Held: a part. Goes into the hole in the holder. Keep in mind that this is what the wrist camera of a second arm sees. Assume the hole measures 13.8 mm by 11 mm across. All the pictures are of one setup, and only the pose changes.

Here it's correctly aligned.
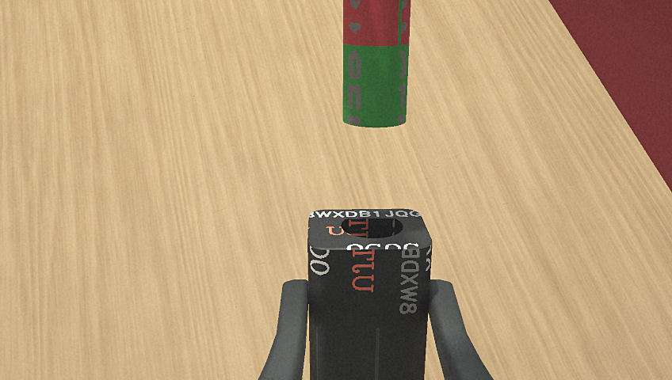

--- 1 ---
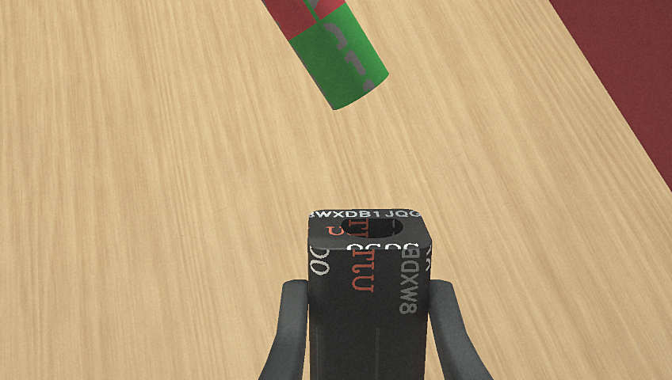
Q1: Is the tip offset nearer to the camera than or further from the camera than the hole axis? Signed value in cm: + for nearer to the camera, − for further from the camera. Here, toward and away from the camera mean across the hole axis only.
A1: 0.5

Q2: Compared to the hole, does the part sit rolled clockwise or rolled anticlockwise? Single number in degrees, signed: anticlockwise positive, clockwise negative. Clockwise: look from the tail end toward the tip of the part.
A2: -32

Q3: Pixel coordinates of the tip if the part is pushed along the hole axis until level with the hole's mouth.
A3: x=358, y=234

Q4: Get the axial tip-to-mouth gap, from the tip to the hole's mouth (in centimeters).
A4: 3.1

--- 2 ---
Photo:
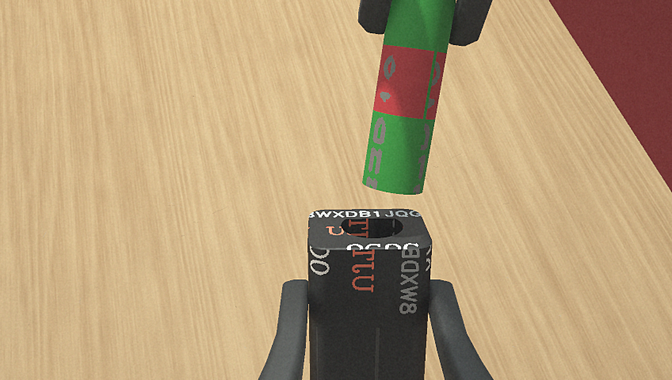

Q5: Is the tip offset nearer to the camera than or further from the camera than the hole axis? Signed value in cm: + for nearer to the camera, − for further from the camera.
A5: 0.0

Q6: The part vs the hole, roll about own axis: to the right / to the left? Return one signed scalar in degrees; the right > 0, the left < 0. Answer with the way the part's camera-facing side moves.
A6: -7

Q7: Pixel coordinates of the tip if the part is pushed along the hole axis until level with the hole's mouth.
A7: x=391, y=226

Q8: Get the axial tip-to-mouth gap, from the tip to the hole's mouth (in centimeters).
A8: 0.9

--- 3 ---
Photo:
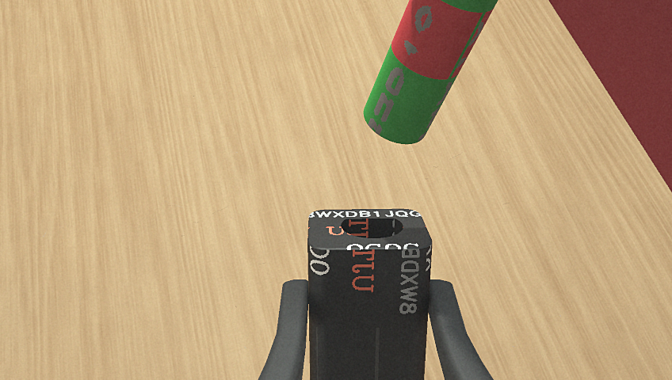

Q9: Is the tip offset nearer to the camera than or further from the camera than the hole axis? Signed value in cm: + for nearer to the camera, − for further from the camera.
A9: 0.6

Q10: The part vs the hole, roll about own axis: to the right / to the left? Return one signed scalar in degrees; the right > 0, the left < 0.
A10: 0

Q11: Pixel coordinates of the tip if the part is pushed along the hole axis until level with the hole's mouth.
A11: x=391, y=238

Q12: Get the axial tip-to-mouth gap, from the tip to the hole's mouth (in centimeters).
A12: 2.5

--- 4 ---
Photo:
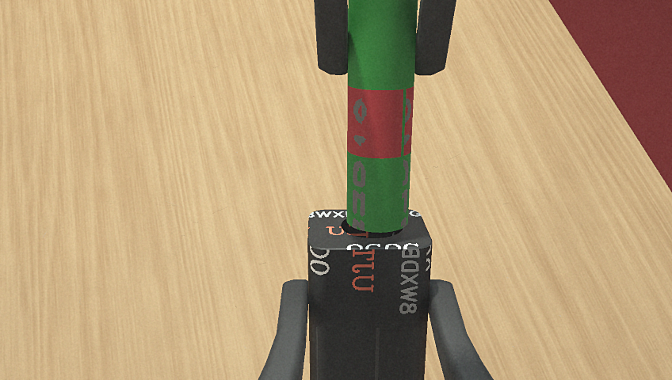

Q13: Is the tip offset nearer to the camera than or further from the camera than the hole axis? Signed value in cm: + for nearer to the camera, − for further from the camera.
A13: 0.3

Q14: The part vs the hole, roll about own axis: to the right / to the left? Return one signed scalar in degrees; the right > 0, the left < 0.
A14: 2

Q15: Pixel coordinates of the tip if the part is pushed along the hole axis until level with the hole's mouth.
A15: x=376, y=231

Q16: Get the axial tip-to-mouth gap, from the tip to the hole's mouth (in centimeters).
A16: 0.3

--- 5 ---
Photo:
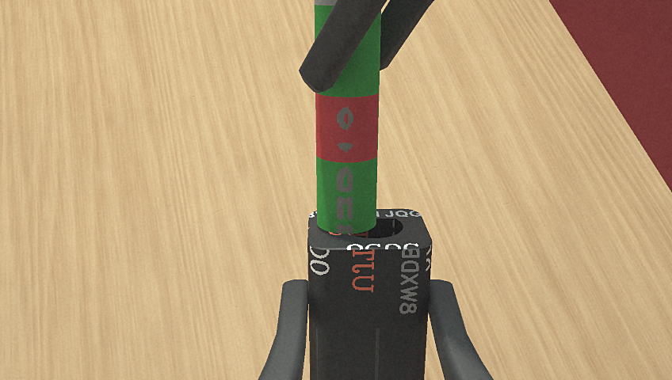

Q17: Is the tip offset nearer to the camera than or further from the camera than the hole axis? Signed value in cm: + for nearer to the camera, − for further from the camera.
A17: 0.0

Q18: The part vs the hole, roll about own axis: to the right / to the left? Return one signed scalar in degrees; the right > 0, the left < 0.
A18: 39

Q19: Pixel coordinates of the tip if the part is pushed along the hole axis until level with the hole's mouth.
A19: x=346, y=225

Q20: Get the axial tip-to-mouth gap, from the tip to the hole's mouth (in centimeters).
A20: 0.1

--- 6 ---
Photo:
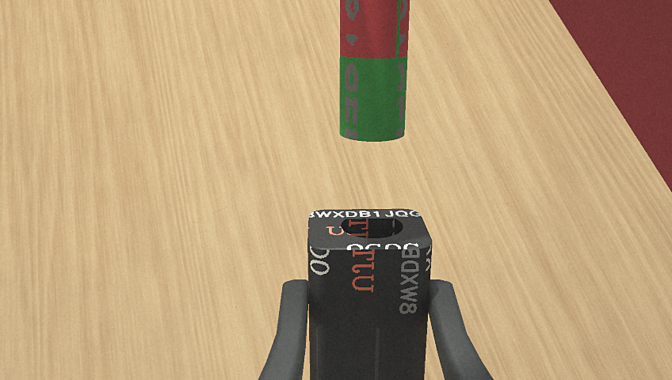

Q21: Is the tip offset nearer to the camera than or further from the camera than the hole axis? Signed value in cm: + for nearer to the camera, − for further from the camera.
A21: 0.4

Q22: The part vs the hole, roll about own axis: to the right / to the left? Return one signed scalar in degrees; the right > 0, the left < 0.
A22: 0

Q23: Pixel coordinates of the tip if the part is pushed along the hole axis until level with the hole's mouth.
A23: x=369, y=232

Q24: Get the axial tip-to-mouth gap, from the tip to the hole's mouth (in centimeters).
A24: 2.2

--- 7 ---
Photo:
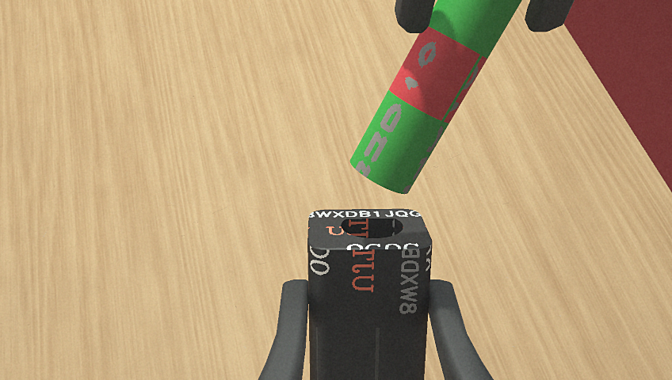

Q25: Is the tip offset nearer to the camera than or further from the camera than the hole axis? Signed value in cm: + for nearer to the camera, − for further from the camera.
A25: 1.0

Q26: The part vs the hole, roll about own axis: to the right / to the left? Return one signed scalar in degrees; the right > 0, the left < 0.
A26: 0

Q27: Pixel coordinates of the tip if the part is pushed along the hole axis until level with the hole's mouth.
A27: x=377, y=244

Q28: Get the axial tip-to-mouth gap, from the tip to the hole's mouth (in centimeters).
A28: 1.5
